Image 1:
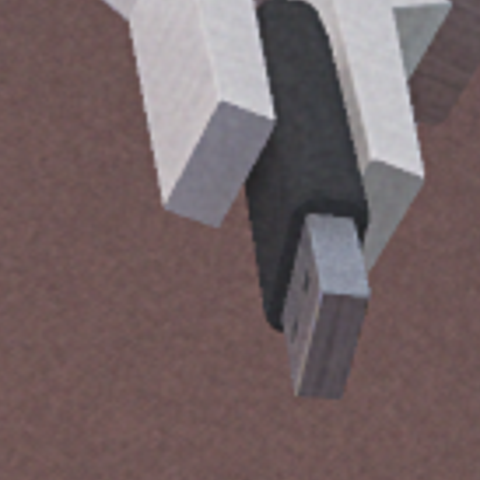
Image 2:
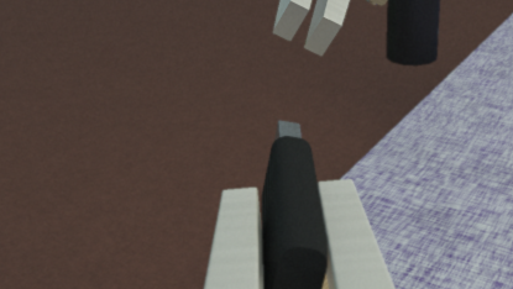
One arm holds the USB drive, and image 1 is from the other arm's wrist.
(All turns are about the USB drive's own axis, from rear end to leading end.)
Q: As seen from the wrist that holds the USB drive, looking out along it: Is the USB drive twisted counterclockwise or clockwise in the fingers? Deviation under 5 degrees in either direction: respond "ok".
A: clockwise
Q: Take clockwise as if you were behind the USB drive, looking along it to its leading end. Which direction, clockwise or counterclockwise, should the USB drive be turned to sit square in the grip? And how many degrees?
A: 15 degrees counterclockwise
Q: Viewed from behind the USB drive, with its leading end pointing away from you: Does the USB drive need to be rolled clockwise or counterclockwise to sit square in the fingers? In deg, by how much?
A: 15 degrees counterclockwise
